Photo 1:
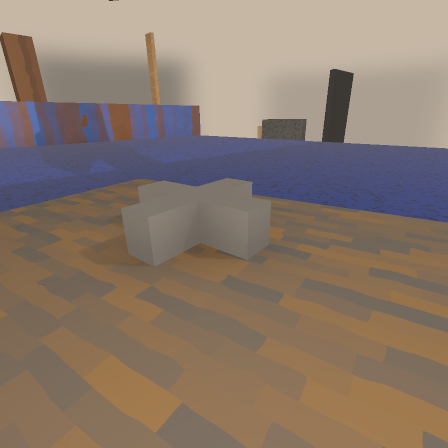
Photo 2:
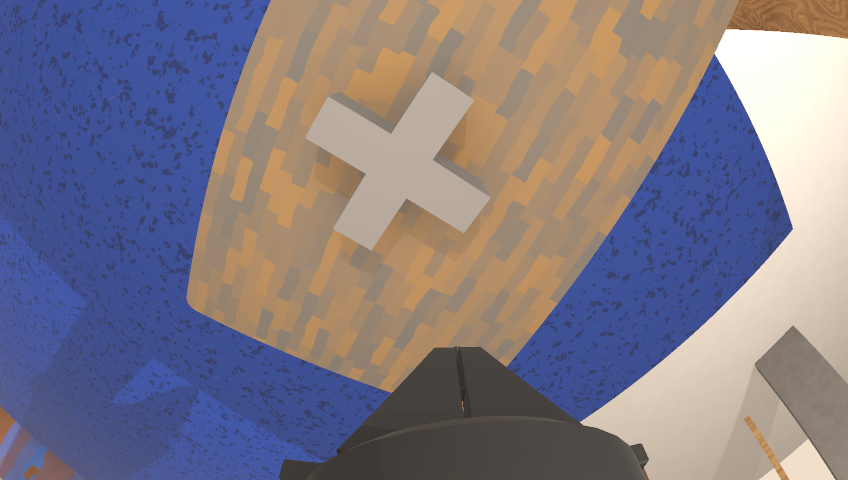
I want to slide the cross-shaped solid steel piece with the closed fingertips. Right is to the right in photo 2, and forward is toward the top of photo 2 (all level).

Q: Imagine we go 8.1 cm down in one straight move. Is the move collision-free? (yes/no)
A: yes
